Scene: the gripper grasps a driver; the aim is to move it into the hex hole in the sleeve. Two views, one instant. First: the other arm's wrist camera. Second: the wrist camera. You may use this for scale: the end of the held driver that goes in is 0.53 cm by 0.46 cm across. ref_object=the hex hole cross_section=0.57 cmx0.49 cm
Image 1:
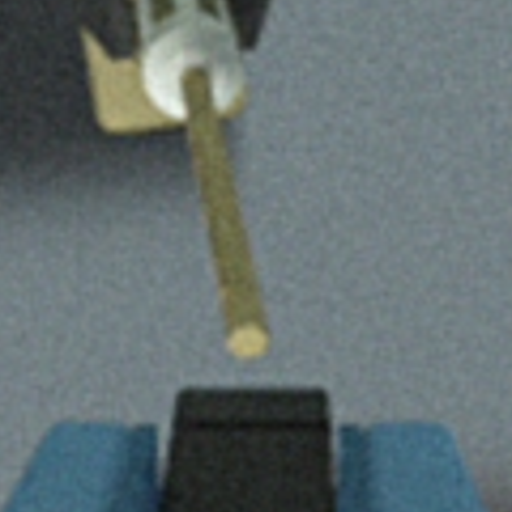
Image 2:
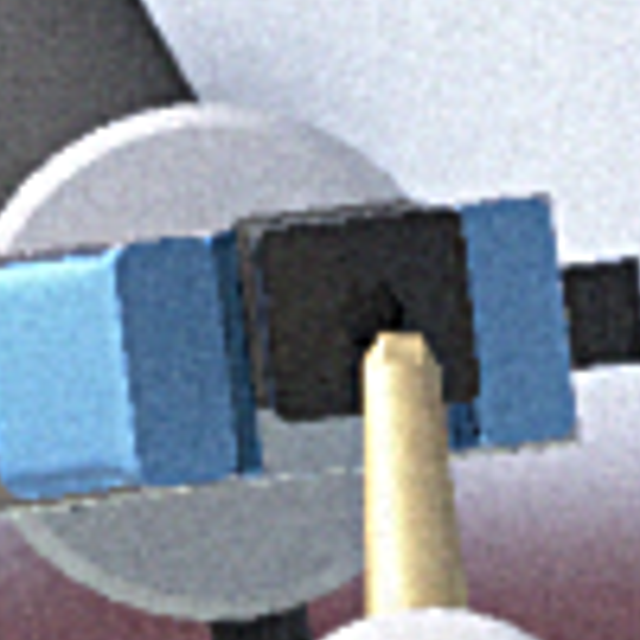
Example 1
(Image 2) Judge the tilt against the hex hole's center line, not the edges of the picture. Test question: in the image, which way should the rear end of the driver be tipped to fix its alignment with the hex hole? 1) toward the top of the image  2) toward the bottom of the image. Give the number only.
1
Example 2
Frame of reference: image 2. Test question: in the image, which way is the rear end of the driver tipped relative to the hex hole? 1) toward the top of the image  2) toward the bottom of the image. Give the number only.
2
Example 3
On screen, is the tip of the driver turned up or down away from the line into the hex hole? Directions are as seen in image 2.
up
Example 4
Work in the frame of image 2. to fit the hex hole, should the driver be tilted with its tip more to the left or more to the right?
left
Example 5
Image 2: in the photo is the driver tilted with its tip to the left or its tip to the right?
right
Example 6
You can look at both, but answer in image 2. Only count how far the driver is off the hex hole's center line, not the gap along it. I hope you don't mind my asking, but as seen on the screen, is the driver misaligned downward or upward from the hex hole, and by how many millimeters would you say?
Downward, 2 mm
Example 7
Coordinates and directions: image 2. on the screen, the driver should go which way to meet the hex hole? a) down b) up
b
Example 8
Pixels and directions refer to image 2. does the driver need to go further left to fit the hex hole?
no
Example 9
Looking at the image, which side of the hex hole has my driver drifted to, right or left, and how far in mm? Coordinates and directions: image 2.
Left, 1 mm
